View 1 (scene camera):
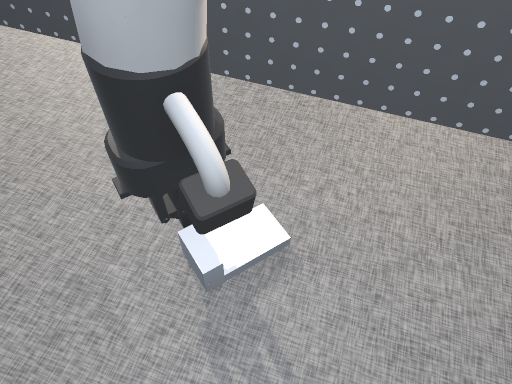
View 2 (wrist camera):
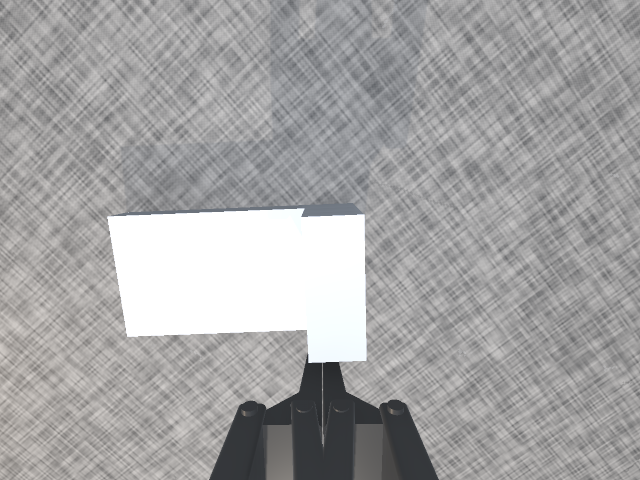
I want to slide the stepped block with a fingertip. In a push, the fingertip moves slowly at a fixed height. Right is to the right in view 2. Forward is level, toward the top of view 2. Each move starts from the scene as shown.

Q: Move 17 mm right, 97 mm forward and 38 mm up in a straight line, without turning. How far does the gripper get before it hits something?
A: About 7 mm

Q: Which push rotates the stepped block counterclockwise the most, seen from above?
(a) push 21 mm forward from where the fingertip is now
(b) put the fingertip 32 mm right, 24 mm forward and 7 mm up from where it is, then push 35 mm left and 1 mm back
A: (a)

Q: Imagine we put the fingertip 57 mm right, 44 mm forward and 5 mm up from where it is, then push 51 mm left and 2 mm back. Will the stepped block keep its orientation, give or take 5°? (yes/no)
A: yes

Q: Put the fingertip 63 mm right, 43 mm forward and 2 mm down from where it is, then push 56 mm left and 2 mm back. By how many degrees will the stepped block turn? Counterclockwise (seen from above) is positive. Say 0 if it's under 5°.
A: 0

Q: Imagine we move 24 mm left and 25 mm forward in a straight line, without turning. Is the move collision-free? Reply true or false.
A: false

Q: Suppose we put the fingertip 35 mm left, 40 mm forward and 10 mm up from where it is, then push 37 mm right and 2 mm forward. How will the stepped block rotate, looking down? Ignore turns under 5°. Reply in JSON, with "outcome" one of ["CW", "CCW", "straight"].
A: {"outcome": "straight"}
